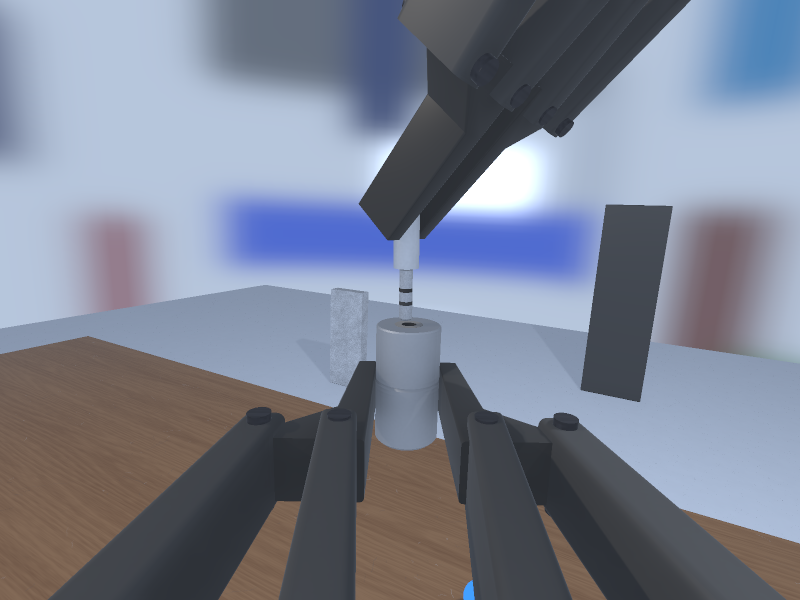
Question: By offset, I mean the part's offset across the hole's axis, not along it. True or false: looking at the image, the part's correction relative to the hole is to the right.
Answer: True
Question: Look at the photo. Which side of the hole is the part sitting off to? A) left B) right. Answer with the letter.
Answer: A
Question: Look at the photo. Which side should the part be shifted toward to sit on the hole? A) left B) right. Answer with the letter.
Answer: B
